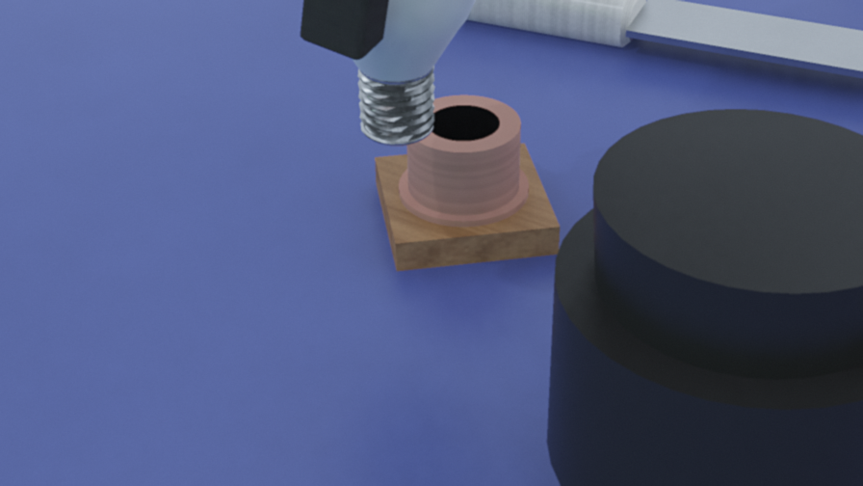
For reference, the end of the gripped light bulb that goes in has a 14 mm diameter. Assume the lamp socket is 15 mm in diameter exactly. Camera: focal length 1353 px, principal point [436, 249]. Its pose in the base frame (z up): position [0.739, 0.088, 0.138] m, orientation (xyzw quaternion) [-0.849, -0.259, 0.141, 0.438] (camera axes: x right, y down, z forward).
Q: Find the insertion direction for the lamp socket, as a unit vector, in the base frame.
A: [0.00, 0.00, -1.00]
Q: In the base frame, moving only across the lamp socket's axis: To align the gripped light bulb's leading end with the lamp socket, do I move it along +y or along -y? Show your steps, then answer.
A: Move right ≈ 12.9 mm, along [0.82, 0.57, 0.00]
Move to the far side ≈ 22.7 mm, along [-0.57, 0.82, 0.00]
y: 12.9 × 0.57 + 22.7 × 0.82 = 26.0 mm
Answer: +y
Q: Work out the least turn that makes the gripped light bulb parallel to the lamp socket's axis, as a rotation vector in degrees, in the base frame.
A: [-2, -2, 0]
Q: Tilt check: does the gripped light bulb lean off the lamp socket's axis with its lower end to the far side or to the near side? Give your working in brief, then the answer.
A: Lower end at [397, 127]
20 mm back along its center line: [395, 31]
If it were straight, that would be at [394, 29]
The difference has a component of 2.3 px to the near side
At about 2.51 px/mm, that's 2.3 / 2.51 = 0.9 mm
Its tail end leans asin(0.9 / 20) = 3° that way, so its lower end points to the far side
Answer: Far side
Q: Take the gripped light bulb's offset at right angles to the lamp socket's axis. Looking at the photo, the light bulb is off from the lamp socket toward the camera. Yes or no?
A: Yes
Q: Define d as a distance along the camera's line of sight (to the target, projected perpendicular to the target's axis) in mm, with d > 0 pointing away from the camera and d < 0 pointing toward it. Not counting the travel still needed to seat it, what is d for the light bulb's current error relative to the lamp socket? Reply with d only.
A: -22.7
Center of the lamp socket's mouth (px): [463, 122]
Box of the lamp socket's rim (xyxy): [427, 104, 499, 141]
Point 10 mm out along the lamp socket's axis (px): [463, 79]
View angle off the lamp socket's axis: 60°
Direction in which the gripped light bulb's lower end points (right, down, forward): [0.00, 0.79, 0.61]
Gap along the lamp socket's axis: 12.3 mm
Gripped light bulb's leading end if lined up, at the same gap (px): [463, 69]
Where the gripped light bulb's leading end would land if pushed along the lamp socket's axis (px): [399, 183]
